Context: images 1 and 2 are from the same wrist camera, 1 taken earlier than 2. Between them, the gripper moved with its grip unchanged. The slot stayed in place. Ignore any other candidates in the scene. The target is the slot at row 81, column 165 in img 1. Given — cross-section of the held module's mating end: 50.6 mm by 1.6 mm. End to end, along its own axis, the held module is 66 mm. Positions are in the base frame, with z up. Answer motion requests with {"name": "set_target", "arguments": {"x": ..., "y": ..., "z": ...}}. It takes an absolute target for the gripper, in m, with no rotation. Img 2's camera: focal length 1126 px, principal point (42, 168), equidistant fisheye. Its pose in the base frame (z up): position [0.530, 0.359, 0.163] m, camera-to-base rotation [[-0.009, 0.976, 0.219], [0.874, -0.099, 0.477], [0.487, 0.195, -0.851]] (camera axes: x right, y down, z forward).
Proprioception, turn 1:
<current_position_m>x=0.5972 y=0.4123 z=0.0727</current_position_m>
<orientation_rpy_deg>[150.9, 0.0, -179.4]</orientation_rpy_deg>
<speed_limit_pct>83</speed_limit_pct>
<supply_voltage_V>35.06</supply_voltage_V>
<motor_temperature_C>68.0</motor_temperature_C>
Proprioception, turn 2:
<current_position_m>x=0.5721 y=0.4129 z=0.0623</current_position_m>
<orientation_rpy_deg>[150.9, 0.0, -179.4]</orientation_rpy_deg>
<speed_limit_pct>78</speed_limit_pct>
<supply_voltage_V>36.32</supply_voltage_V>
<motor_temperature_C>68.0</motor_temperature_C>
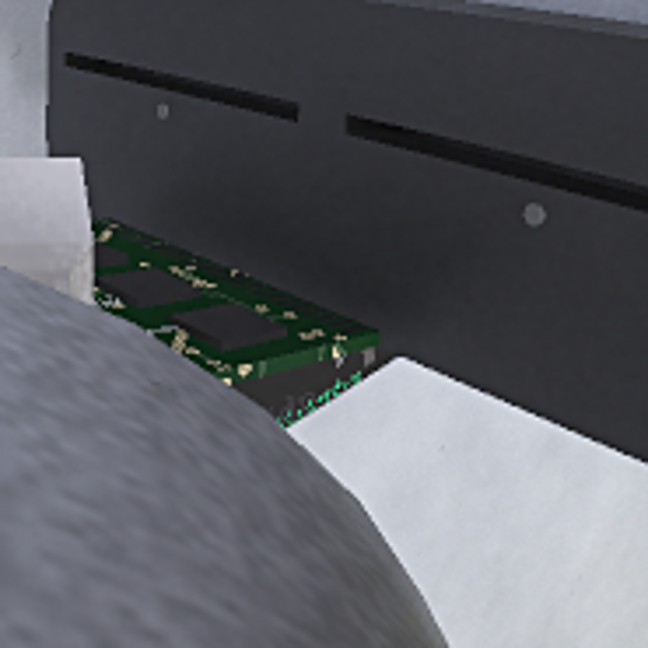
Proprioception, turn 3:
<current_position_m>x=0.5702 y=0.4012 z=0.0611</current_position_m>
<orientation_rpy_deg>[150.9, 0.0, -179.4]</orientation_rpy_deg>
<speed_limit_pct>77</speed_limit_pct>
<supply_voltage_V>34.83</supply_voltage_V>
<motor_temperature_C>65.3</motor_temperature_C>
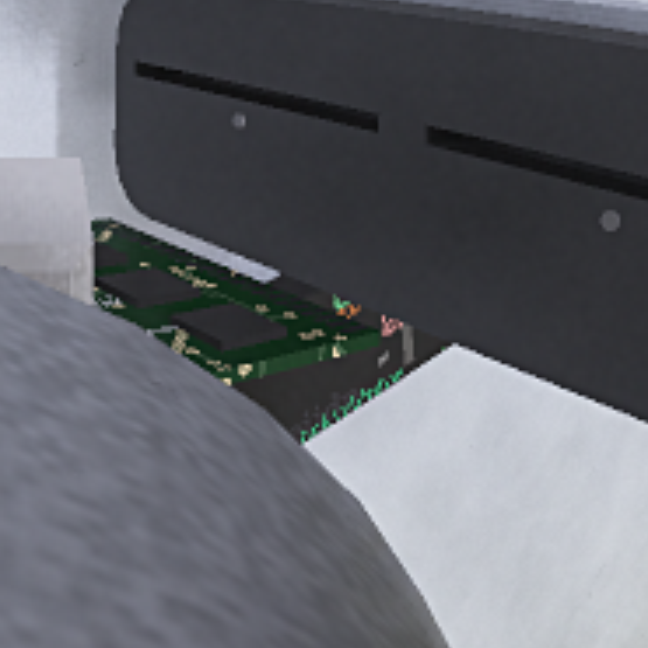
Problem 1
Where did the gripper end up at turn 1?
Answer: x=0.5972 y=0.4123 z=0.0727
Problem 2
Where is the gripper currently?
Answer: x=0.5702 y=0.4012 z=0.0611
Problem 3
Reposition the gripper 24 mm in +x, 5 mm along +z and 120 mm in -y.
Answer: {"name": "set_target", "arguments": {"x": 0.5942, "y": 0.2812, "z": 0.0661}}
